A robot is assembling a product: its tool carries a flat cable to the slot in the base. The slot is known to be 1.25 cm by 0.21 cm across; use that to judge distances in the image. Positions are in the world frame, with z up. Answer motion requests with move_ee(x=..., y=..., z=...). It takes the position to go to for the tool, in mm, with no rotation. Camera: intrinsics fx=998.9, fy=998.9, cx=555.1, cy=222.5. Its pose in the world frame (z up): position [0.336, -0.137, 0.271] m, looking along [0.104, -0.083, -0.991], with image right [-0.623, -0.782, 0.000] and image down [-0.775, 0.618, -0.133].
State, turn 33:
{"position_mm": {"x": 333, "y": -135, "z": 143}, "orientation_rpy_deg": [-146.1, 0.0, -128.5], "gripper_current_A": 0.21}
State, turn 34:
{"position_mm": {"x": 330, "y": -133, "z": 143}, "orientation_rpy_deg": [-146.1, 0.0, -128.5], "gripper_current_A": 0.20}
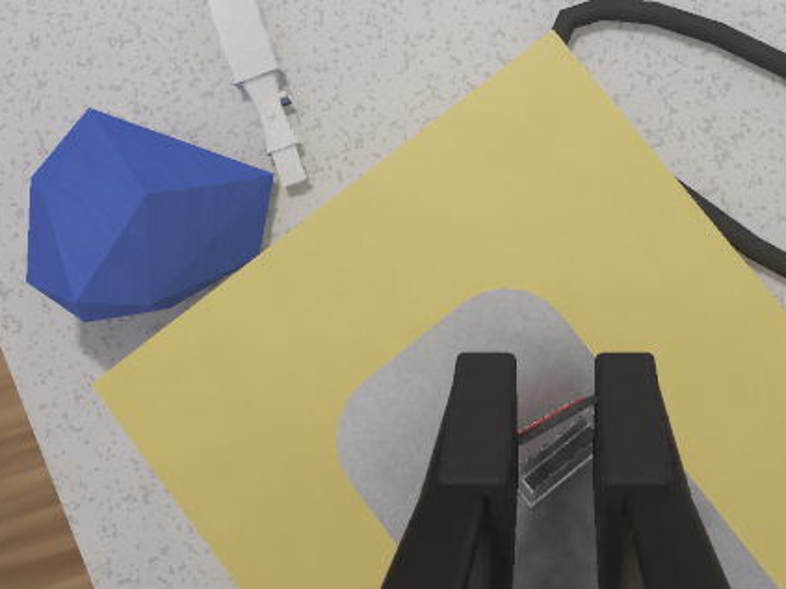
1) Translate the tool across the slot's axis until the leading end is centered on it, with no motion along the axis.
move_ee(x=324, y=-132, z=143)
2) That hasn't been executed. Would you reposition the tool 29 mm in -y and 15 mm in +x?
move_ee(x=345, y=-162, z=143)
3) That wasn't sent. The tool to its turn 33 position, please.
move_ee(x=333, y=-135, z=143)
